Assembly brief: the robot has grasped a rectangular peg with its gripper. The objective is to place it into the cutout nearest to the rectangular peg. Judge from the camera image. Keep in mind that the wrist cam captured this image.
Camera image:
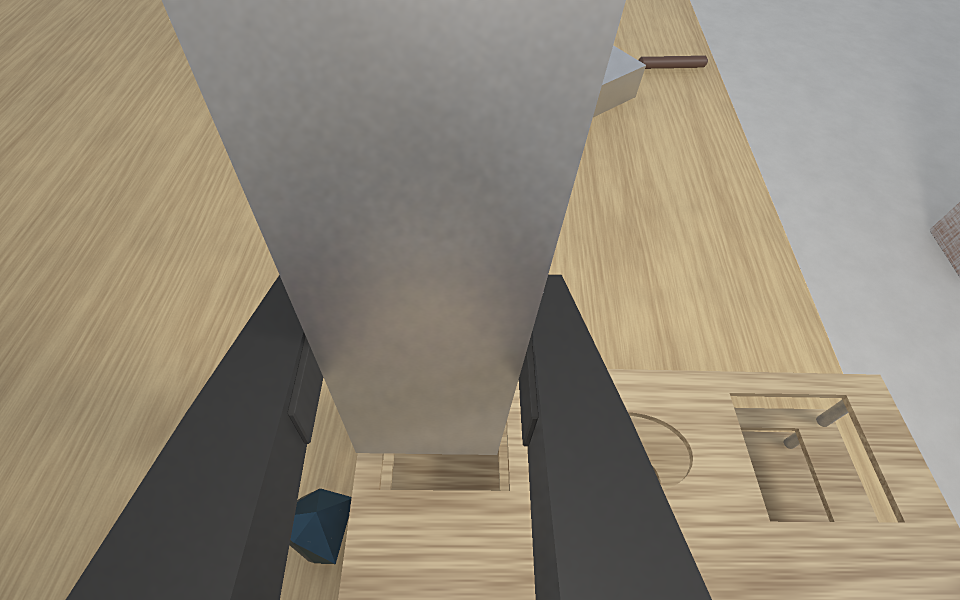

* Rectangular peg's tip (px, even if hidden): (429, 411)
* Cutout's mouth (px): (446, 448)
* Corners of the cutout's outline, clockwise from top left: (387, 409), (506, 411), (510, 490), (379, 489)
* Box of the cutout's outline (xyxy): [379, 409, 510, 490]
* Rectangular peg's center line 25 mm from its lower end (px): (427, 375)
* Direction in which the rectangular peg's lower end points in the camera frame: [-0.06, 0.56, 0.82]
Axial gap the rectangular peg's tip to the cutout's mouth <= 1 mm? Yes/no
No
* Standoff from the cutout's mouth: 18.9 mm
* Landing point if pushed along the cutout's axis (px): (430, 435)
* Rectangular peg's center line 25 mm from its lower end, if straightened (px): (427, 372)
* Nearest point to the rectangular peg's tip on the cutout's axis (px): (446, 425)
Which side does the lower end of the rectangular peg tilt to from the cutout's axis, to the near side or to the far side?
Far side
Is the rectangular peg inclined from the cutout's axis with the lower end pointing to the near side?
No
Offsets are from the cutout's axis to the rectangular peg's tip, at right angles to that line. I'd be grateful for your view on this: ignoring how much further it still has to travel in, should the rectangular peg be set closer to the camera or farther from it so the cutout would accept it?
closer
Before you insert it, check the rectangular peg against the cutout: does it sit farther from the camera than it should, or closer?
Farther
